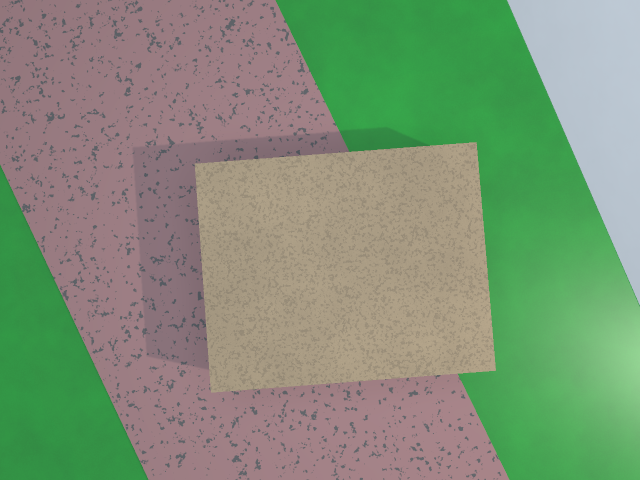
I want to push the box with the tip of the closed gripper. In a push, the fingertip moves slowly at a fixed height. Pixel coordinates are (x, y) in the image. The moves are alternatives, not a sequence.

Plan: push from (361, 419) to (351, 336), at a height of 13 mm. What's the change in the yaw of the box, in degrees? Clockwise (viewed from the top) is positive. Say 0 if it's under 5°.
0

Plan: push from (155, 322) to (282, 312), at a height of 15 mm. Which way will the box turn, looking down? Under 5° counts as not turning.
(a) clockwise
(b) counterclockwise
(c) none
b

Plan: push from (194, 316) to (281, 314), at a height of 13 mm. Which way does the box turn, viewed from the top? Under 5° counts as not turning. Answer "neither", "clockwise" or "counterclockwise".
counterclockwise
